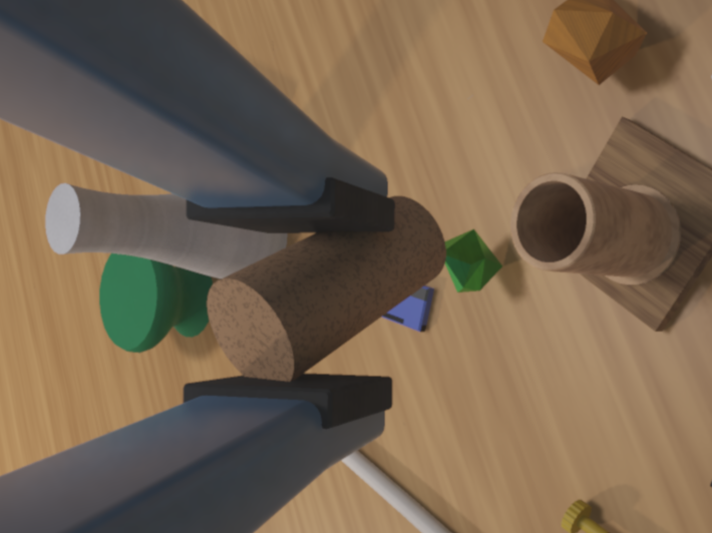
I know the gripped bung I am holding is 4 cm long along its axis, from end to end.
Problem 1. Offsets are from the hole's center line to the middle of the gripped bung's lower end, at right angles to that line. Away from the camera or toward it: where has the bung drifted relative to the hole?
Away from it

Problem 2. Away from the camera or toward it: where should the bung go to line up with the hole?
Toward it

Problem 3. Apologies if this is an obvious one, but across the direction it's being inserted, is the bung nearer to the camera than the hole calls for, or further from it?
further

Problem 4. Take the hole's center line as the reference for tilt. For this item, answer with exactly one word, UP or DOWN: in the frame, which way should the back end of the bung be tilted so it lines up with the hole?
UP

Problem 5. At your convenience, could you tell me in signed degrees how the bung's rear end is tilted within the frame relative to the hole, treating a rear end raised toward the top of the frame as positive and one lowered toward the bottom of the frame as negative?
-26°

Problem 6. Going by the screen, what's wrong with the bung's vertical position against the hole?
It's low
